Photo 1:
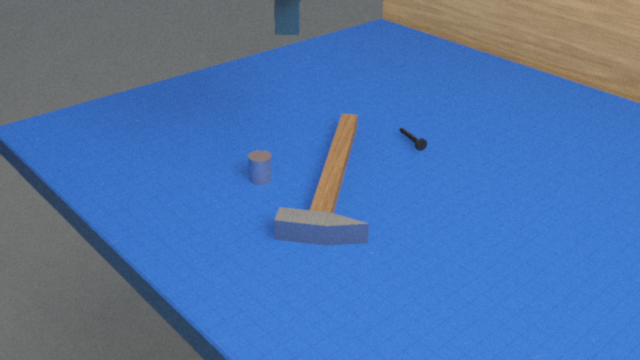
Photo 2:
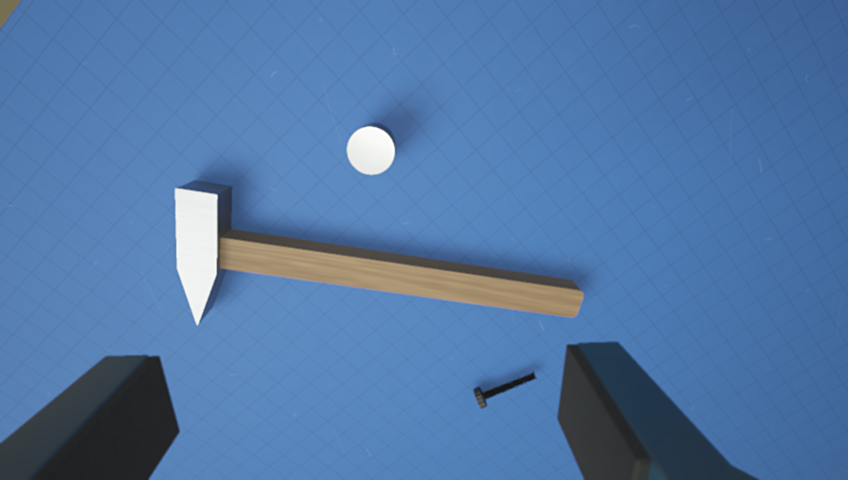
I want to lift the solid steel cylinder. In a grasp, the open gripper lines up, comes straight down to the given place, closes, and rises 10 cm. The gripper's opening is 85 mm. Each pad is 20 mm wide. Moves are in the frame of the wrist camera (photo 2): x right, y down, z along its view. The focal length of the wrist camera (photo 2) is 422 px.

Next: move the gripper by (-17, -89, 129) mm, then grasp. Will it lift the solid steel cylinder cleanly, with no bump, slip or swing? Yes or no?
Yes

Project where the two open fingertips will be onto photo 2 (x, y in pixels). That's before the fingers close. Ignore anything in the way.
(287, 134) and (449, 132)
